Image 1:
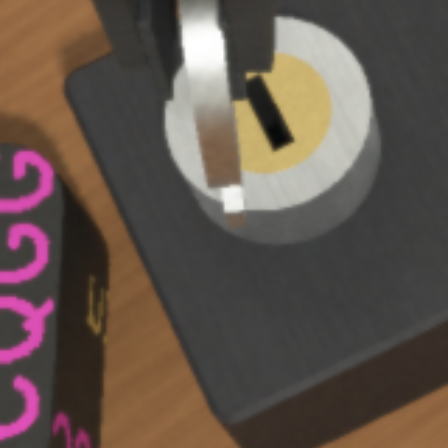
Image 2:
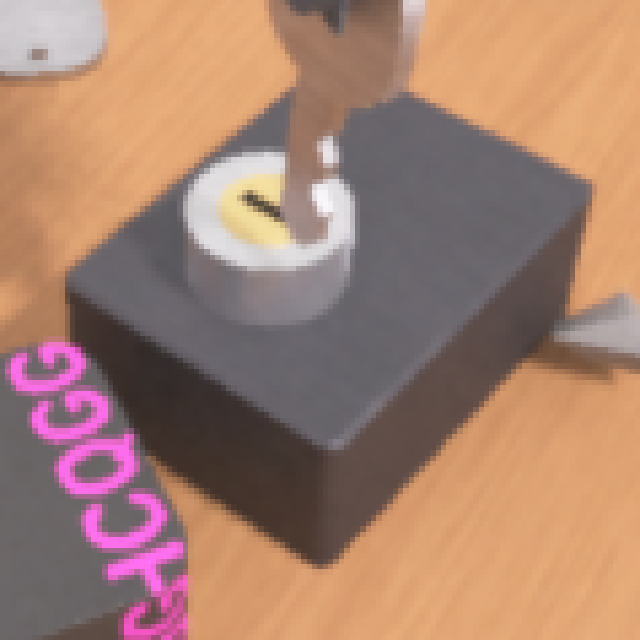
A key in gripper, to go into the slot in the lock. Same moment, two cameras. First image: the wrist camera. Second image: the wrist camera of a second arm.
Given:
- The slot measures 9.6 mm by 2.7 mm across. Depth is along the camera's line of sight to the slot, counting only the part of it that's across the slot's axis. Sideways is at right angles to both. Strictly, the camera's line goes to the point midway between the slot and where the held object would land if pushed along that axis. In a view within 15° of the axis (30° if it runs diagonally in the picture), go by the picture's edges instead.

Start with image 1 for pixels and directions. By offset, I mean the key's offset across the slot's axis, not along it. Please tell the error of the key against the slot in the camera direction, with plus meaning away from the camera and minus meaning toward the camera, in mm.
-11.5 mm
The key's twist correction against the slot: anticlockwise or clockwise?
The twist correction is anticlockwise.
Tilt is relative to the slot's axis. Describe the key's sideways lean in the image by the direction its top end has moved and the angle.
Right, 7°
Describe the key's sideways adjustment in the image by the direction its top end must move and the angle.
Left, 7°
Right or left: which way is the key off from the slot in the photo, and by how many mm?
Left, 7.4 mm
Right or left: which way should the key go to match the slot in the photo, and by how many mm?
Right, 7.4 mm
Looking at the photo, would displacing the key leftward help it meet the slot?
No
